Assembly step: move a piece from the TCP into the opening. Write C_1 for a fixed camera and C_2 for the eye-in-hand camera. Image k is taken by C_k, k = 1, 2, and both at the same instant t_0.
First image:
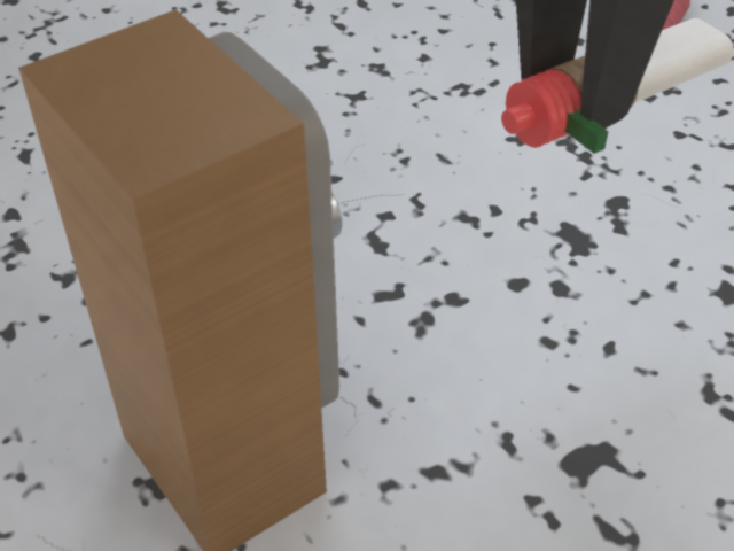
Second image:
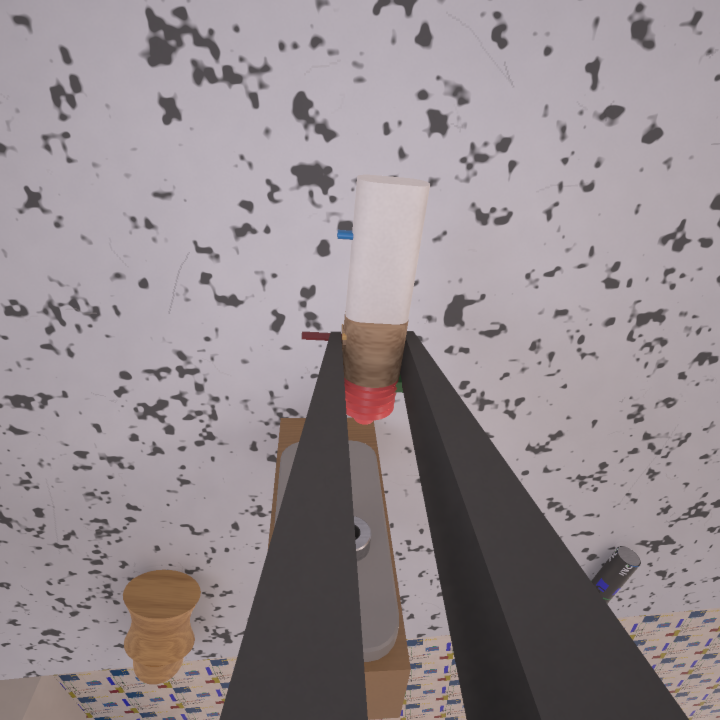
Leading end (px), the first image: (508, 122)
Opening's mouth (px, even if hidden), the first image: (323, 204)
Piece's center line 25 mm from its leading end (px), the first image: (595, 87)
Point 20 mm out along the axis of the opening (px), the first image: (403, 166)
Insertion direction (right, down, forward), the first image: [-0.81, 0.43, -0.41]
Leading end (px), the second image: (363, 418)
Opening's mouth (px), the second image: (350, 532)
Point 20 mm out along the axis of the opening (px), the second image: (352, 489)
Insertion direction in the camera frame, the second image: [-0.05, 0.84, 0.55]
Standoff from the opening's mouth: 47.3 mm
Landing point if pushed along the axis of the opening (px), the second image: (355, 531)
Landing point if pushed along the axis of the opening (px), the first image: (328, 210)
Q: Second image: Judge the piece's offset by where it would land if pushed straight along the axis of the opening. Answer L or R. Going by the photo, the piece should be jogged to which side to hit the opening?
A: L
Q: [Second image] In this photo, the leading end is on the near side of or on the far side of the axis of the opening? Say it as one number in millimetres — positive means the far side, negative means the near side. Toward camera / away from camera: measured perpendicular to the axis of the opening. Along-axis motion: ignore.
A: 0.5
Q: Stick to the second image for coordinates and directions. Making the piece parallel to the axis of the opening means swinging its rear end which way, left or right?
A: Left
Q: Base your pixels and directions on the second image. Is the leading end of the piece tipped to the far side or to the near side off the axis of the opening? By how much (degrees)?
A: Near side, 2°
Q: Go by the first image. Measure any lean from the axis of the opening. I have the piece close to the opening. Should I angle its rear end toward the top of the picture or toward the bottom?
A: Top
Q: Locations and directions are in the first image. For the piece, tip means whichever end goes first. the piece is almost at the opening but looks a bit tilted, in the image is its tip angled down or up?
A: its tip is angled up.
